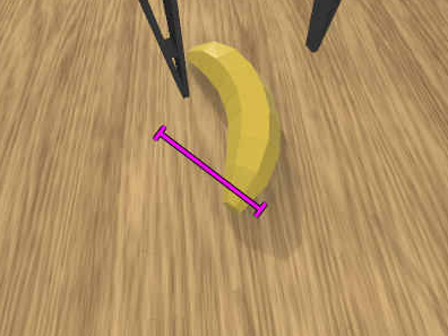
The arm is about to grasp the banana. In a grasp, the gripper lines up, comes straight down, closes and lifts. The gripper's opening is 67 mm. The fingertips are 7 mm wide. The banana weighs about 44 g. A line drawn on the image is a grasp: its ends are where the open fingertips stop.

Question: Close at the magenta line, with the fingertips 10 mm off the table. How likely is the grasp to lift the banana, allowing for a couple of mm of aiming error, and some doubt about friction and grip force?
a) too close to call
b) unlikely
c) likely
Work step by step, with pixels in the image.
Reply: Open fingertips: (159, 133) and (260, 209)
Way in: clear.
The fingers overlap it by 6 mm from their tips.
They meet a corner or a slope.
That's too steep for friction to hold.
Answer: b
